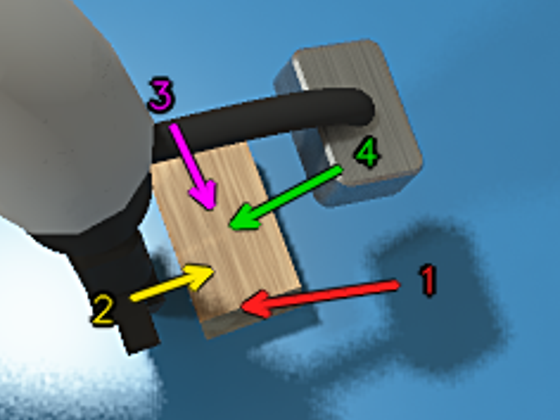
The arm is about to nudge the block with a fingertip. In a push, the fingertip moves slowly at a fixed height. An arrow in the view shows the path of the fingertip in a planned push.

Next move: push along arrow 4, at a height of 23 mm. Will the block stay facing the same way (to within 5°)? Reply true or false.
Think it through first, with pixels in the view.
The push goes from [338, 169] to [234, 224].
In the view, it goes mostly left.
The center of mass is at [224, 235]. Projected to the push's height, it's at [222, 230].
The push's line passes through the center of mass.
Pushing left, through the center of mass, slides it with almost no turn.
Answer: true
